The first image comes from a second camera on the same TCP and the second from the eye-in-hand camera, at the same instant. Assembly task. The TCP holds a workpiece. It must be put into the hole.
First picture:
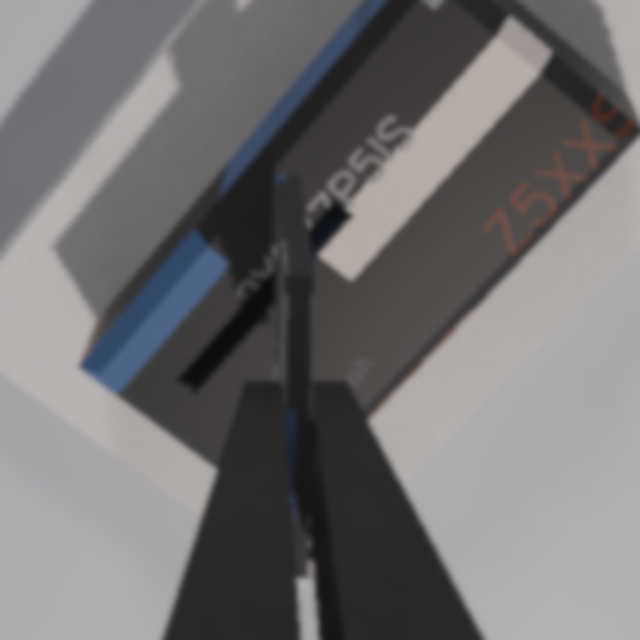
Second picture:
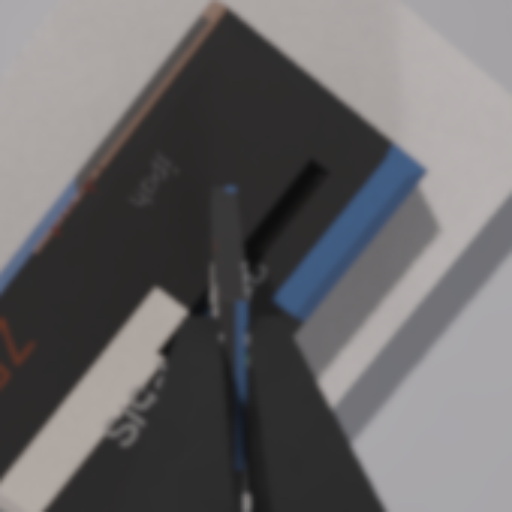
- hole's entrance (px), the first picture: [262, 300]
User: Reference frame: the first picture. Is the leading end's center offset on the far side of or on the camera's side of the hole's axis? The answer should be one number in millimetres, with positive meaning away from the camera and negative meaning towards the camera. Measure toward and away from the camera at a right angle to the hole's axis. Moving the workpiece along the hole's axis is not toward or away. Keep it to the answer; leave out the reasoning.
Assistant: -3.2
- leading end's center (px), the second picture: [222, 311]
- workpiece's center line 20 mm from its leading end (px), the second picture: [228, 391]
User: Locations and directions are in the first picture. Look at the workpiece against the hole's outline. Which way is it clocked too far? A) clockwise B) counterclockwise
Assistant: B
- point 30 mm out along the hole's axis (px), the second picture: [284, 337]
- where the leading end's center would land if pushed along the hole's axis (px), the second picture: [214, 292]
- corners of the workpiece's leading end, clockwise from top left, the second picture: [212, 186], [235, 186], [232, 430], [210, 430]
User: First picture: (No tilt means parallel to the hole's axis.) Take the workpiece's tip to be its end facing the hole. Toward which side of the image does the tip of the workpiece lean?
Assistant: Left
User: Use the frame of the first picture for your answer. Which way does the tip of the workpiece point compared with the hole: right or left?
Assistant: Left
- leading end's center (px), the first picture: [286, 306]
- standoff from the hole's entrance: 8.1 mm
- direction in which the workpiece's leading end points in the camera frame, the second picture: [0.00, -0.35, 0.94]
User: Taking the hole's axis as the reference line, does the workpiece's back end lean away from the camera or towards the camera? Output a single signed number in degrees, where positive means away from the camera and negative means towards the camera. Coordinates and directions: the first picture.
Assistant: -7
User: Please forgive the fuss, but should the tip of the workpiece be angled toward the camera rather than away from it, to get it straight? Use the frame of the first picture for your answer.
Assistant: Yes
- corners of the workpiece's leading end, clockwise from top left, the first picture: [276, 175], [300, 175], [297, 429], [274, 429]
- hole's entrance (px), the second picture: [242, 263]
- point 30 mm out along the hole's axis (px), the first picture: [237, 443]
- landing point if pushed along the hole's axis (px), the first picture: [291, 273]
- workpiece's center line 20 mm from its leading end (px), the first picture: [293, 378]
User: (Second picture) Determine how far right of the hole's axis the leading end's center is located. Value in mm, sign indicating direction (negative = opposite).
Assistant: -2.7
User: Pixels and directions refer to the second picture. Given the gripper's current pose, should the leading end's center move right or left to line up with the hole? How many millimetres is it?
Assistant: 2.7 mm right
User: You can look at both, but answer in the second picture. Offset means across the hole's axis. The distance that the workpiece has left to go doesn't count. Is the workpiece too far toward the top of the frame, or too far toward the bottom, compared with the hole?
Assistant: Too far toward the bottom
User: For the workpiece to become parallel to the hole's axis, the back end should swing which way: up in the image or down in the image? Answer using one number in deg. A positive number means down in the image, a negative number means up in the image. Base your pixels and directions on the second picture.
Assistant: -6
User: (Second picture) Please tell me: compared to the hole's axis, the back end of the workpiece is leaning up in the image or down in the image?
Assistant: down
